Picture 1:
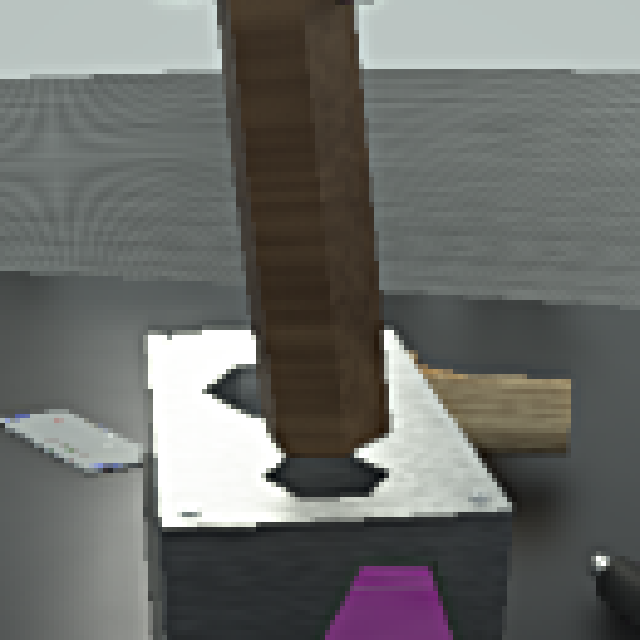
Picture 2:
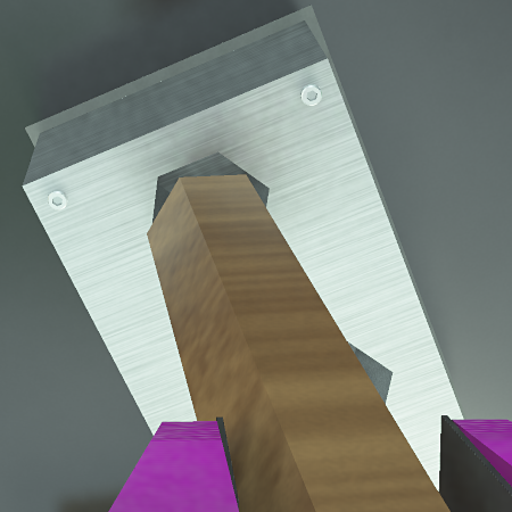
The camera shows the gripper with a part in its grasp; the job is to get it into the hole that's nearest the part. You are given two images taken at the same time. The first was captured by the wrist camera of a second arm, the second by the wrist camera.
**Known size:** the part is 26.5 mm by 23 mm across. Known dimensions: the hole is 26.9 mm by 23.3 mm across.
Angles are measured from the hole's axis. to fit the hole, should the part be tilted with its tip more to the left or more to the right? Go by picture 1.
left

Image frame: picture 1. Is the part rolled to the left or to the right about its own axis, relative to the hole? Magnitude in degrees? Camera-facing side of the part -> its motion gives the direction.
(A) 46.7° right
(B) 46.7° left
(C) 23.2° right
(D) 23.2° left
D

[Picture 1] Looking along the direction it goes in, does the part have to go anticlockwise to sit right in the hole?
Yes

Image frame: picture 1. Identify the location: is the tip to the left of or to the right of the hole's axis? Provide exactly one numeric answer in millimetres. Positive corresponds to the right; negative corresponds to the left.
0.0

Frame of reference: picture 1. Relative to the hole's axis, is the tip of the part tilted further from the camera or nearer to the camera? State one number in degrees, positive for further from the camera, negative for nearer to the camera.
1.2

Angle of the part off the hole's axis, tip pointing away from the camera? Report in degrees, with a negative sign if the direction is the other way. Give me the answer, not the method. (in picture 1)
1.2
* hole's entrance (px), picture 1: x=326, y=474
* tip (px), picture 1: x=327, y=436
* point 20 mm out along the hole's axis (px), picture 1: x=328, y=381
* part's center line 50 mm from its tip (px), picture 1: x=302, y=190
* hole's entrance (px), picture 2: x=209, y=212
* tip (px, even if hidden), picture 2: x=211, y=228
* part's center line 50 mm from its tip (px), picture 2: x=260, y=340
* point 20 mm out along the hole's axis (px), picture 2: x=214, y=252
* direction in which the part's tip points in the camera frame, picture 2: [-0.11, -0.36, 0.93]
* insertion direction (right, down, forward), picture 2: [-0.01, -0.41, 0.91]
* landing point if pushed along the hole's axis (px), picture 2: x=209, y=212
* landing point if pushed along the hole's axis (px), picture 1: x=326, y=474
